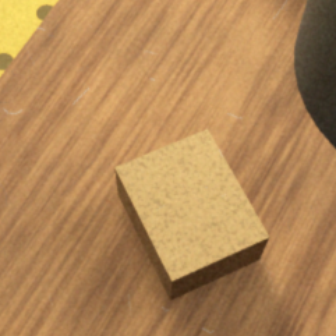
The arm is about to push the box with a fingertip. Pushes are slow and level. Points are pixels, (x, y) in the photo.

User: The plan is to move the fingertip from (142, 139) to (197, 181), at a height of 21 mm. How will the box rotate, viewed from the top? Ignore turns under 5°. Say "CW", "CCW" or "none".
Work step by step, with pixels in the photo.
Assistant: In the photo, it goes mostly right.
The center of mass is at (189, 214).
The push's line passes above the center of mass.
Pushing right, above the center of mass, turns it clockwise.
Answer: CW
